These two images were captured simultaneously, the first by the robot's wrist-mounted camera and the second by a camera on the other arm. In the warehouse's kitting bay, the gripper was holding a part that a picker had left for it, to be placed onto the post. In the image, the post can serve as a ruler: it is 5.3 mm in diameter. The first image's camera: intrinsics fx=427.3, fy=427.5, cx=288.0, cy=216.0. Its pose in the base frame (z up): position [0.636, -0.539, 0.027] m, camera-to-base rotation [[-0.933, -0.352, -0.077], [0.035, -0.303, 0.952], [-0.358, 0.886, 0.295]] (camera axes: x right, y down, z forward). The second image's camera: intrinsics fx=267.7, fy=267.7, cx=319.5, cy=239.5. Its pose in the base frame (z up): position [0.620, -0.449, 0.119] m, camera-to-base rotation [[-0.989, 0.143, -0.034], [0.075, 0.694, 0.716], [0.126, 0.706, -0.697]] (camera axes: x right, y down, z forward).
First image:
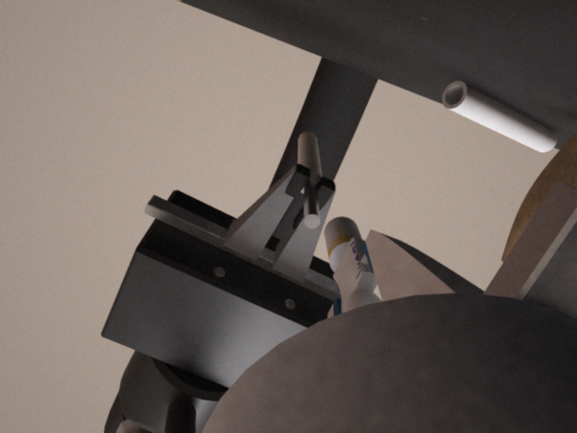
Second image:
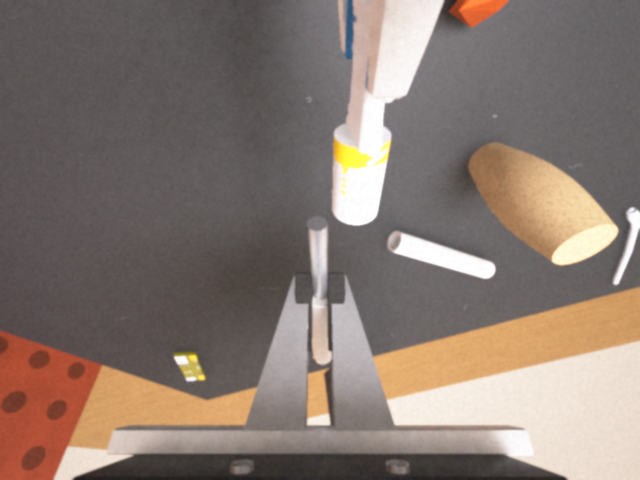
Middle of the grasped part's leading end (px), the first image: [341, 232]
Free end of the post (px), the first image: [312, 221]
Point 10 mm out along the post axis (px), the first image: [312, 234]
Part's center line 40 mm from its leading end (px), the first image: [359, 296]
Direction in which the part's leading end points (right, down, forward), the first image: [0.00, -0.36, 0.93]
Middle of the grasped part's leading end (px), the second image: [354, 209]
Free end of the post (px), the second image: [317, 223]
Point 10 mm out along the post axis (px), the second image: [315, 194]
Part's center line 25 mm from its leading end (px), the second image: [364, 109]
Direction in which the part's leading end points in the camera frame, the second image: [0.02, 0.67, 0.74]
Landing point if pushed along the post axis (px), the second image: [353, 216]
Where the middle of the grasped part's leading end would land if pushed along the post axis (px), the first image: [340, 229]

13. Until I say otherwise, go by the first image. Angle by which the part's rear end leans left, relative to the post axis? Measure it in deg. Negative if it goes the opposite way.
-2

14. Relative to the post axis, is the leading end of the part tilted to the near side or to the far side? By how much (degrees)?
Far side, 2 degrees

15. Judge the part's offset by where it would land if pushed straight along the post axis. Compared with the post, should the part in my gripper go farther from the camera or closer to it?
It should go closer to the camera.

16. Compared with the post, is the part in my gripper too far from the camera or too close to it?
It's too far from the camera.

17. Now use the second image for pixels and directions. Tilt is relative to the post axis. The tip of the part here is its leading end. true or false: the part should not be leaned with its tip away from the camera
false

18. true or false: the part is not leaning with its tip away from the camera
true
